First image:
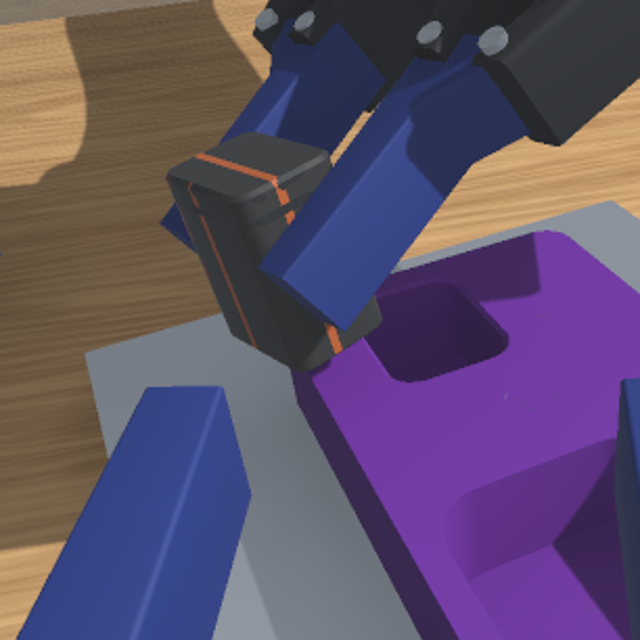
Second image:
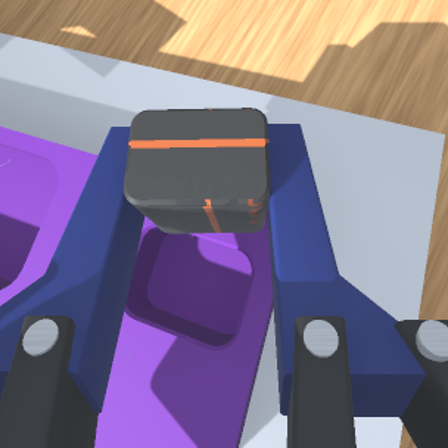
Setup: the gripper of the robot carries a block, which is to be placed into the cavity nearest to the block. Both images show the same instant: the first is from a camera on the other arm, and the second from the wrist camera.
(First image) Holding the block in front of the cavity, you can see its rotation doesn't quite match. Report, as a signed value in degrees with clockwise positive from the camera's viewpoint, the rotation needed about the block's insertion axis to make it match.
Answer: +18 degrees
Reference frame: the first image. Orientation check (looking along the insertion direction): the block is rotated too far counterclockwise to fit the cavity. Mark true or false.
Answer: True
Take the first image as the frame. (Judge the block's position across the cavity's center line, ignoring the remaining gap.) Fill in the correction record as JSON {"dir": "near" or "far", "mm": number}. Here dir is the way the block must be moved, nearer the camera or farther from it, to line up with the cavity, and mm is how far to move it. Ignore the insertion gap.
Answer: {"dir": "far", "mm": 5}
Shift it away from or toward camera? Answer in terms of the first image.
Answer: Away
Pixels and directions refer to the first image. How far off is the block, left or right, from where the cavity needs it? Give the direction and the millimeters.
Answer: 22 mm left
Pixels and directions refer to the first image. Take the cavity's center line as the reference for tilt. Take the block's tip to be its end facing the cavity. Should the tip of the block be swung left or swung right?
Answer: It should be swung left.
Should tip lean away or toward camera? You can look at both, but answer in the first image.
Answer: away
